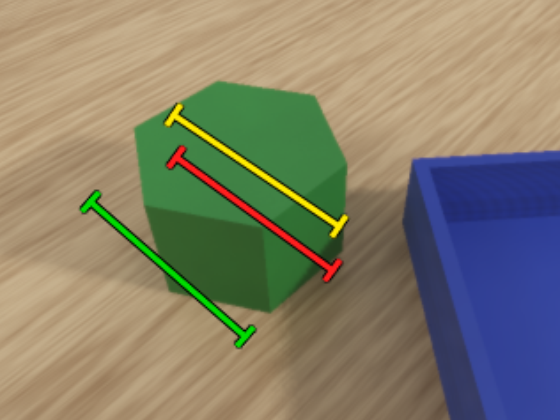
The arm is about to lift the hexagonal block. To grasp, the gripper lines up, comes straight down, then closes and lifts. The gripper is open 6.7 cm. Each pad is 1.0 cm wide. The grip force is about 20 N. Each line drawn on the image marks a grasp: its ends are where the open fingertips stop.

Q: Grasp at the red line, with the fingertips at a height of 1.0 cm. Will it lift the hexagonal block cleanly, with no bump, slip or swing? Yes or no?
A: Yes
